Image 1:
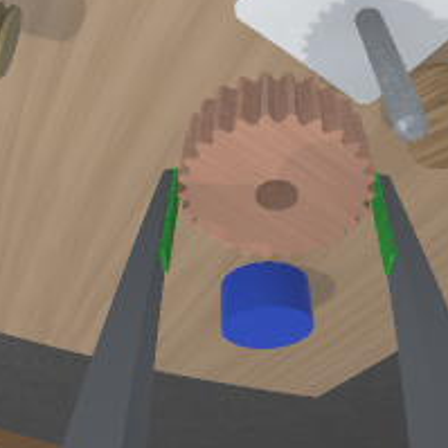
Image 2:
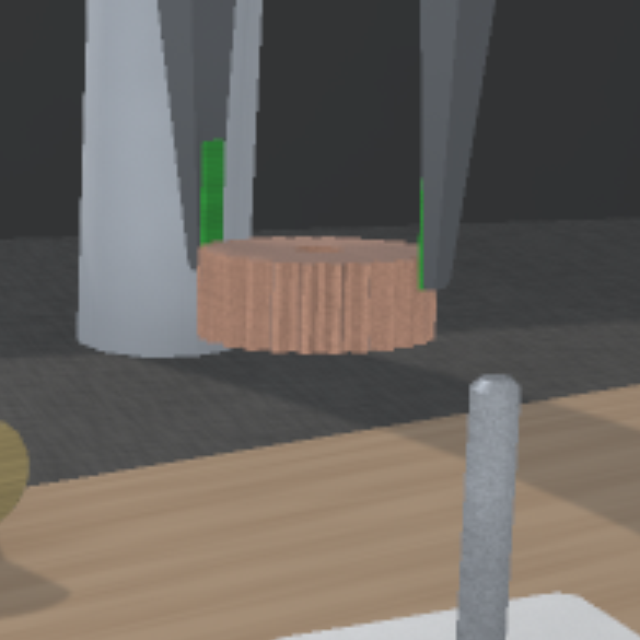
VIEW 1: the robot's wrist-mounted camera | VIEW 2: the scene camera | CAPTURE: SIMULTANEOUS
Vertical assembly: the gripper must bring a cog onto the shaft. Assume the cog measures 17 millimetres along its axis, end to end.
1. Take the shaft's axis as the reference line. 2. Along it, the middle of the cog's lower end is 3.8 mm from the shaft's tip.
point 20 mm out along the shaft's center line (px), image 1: [433, 186]
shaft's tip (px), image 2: [496, 377]
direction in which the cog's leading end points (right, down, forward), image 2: [-0.04, 1.00, 0.07]
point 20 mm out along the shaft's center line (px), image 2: [501, 277]
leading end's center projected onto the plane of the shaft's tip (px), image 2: [316, 353]

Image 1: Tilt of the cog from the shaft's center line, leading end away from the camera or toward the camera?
away
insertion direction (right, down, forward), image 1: [-0.07, -0.75, 0.65]
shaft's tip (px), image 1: [414, 132]

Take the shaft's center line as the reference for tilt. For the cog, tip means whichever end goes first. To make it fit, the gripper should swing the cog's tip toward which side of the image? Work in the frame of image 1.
Left

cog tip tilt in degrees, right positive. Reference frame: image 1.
2
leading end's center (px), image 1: [275, 149]
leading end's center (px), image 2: [316, 334]
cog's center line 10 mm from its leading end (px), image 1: [276, 175]
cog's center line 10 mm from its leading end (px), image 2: [318, 284]
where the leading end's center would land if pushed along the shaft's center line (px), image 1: [274, 139]

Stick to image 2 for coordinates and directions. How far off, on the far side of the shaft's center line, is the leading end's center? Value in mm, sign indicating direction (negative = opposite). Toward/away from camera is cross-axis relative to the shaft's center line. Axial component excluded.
13.9
